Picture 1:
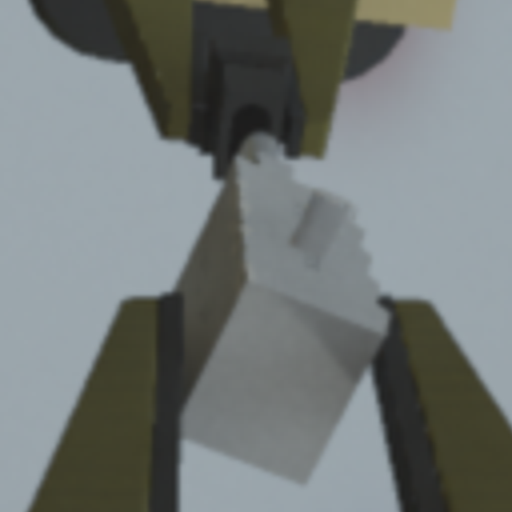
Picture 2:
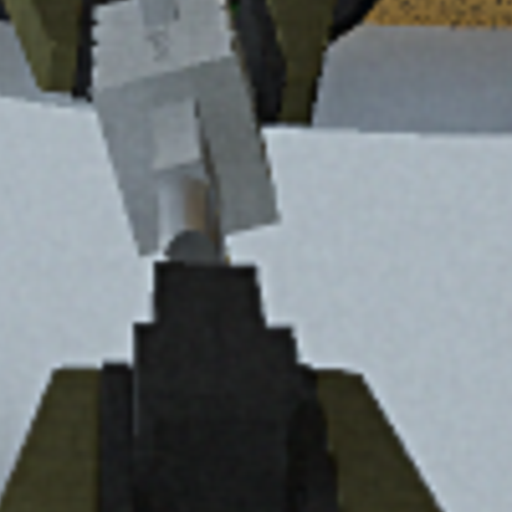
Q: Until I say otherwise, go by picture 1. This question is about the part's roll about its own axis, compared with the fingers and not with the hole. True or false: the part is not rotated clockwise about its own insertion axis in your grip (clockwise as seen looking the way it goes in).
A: False

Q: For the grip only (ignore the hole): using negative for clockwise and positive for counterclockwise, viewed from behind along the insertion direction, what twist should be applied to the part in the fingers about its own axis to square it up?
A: 24°

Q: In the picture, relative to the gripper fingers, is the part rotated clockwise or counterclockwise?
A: It's rotated clockwise.

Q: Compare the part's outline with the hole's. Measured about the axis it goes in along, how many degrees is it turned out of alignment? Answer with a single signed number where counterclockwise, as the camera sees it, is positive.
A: -16 degrees

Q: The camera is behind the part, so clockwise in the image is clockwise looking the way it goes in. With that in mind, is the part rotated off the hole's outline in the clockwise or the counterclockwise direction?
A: It's rotated off in the clockwise direction.

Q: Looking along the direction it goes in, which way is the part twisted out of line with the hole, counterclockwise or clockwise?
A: It's twisted 16° clockwise out of line.
